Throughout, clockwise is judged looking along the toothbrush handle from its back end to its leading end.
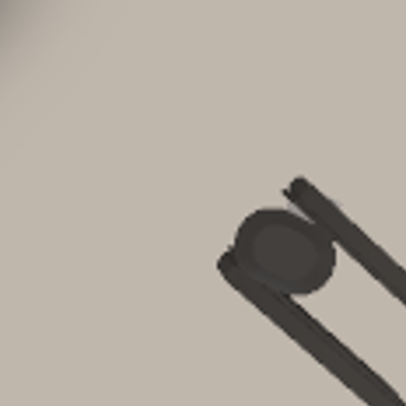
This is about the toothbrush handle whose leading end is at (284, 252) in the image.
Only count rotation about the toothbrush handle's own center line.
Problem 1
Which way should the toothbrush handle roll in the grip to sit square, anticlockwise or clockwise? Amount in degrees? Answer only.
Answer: 16° anticlockwise
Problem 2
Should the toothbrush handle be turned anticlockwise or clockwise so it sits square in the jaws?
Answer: Anticlockwise
